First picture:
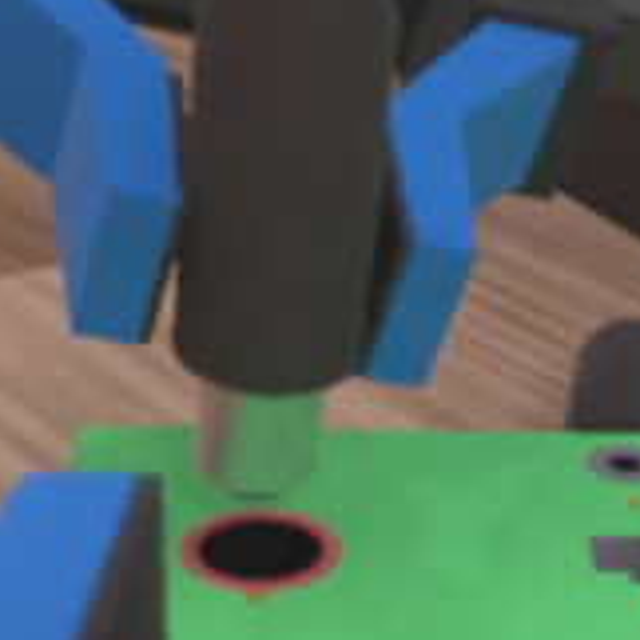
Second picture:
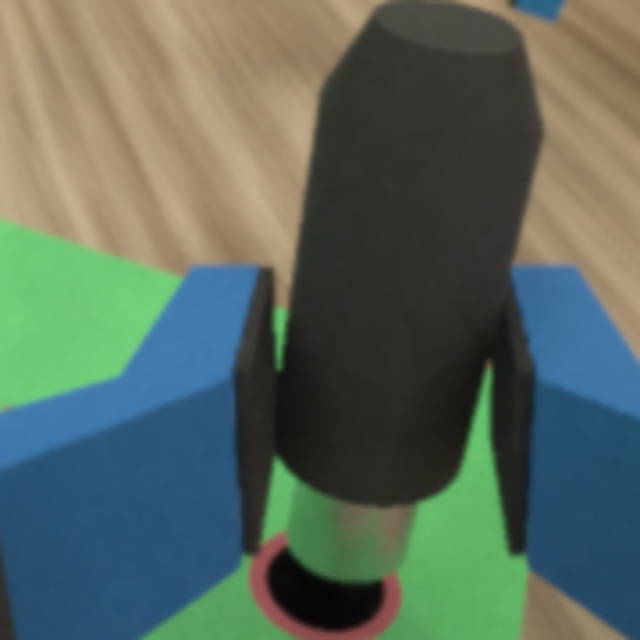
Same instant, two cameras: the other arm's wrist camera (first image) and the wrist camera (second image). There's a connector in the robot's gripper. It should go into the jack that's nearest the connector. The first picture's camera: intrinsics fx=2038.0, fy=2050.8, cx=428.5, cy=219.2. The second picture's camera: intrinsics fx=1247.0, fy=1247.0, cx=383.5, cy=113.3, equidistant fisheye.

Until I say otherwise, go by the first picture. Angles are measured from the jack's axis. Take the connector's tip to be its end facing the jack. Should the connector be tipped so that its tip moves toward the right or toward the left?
Its tip should move toward the right.
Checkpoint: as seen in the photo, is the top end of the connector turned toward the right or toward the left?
right
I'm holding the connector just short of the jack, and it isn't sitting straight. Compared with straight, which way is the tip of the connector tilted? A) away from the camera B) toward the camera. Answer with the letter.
A
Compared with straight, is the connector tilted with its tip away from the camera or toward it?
It's tilted with its tip away from the camera.
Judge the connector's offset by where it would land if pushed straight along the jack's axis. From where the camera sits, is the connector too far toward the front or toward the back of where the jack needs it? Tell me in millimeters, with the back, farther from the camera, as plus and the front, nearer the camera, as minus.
+1.3 mm
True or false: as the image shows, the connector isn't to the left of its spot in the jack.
False
